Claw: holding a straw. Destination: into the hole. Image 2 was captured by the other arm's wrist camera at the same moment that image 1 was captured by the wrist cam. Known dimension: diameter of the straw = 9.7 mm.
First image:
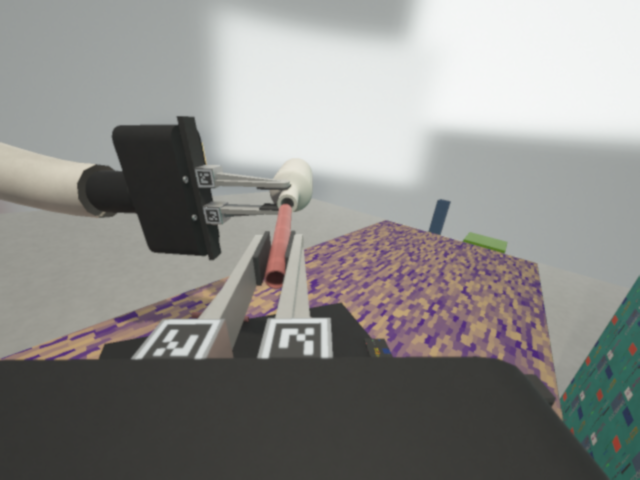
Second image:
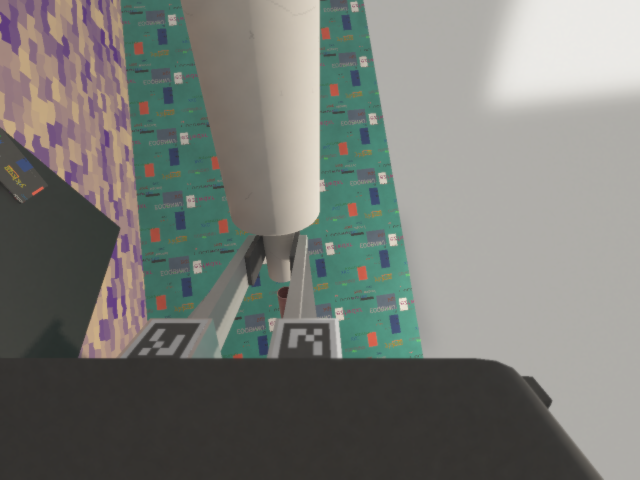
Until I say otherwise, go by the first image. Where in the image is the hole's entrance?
(287, 203)
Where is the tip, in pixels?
(285, 210)
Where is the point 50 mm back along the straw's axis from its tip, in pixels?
(281, 238)
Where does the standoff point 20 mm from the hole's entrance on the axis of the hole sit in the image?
(284, 211)
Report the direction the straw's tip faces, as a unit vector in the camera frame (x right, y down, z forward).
[-0.08, -0.42, 0.90]
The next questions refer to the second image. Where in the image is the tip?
(285, 292)
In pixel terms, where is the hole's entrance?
(283, 272)
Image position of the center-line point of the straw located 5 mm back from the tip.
(285, 297)
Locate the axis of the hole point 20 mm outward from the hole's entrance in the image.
(285, 296)
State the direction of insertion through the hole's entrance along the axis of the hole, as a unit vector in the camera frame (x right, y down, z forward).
[0.00, -0.82, -0.57]
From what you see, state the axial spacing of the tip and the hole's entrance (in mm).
16.2 mm
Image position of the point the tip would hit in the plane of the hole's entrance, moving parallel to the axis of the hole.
(282, 272)
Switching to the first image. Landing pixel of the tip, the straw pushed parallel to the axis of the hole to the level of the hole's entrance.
(287, 204)
